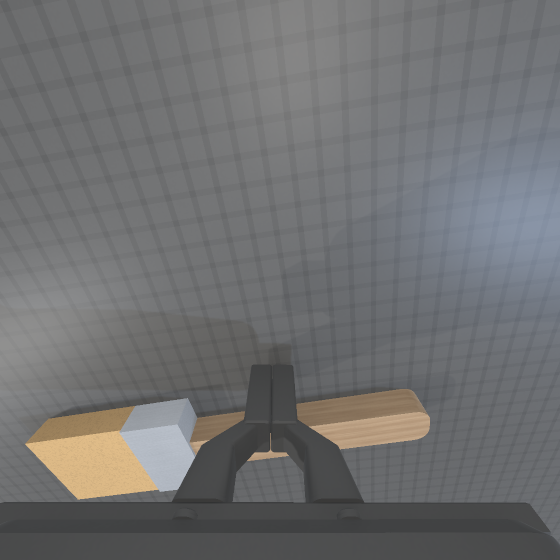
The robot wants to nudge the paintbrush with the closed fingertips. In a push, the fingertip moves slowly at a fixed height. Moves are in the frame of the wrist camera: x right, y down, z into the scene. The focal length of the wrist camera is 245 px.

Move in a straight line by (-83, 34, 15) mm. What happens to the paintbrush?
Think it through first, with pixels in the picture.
The push goes from (272, 378) to (99, 437).
In the picture, it goes mostly left.
The center of mass is at (198, 442).
The push's line passes above the center of mass.
Pushing left, above the center of mass, turns it counterclockwise.
Answer: It slides, and turns counterclockwise by about 25° (seen from above).

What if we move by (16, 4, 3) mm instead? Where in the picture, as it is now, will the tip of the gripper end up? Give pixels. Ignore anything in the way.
(310, 385)

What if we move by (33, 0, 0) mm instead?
(350, 378)
